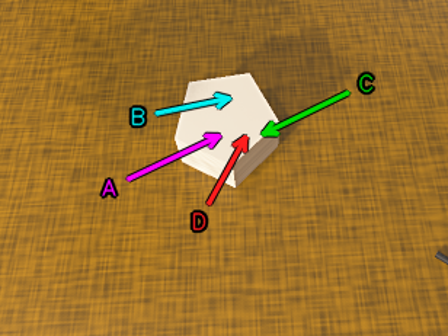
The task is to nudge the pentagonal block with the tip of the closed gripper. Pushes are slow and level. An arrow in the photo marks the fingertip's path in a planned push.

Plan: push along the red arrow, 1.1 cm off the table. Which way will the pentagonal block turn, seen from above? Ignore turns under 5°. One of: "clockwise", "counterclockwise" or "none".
counterclockwise
